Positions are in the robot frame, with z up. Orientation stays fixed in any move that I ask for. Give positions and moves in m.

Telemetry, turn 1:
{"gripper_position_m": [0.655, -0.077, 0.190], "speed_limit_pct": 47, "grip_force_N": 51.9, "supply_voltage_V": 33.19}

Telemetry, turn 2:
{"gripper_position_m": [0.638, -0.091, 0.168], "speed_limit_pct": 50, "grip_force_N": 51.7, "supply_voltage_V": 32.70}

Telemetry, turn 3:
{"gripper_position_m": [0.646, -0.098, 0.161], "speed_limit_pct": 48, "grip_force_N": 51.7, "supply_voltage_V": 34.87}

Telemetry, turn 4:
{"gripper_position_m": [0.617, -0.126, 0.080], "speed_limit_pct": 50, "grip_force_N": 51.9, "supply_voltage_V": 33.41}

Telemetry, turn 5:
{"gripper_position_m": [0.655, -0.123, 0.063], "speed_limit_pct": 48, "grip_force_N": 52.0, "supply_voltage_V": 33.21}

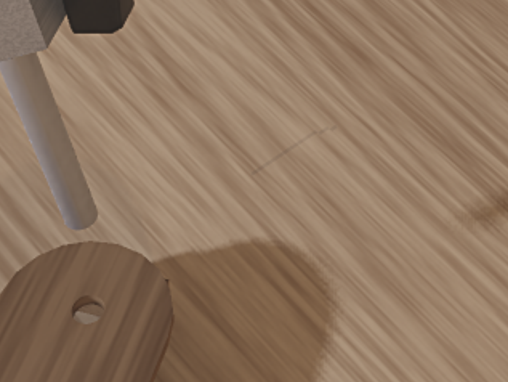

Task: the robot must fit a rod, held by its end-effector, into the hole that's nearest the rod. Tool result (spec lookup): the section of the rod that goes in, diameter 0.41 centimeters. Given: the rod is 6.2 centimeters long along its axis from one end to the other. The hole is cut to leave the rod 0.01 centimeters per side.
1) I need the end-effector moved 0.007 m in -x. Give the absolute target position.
[0.648, -0.123, 0.063]
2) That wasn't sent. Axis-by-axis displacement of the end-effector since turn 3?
[0.009, -0.025, -0.098]
